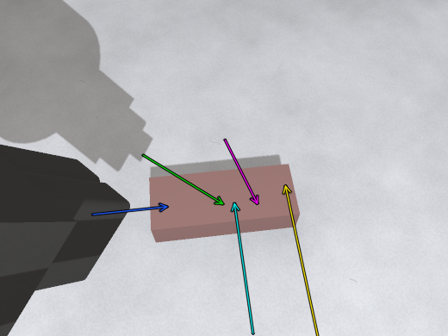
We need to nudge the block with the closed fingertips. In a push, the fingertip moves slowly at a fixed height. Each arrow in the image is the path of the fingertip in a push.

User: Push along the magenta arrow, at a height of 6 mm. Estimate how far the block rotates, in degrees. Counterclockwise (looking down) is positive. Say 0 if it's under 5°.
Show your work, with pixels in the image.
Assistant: The push goes from (224, 139) to (257, 203).
In the image, it goes mostly down.
The center of mass is at (223, 202).
The push's line passes right of the center of mass.
Pushing down, right of the center of mass, turns it clockwise.
Answer: -42
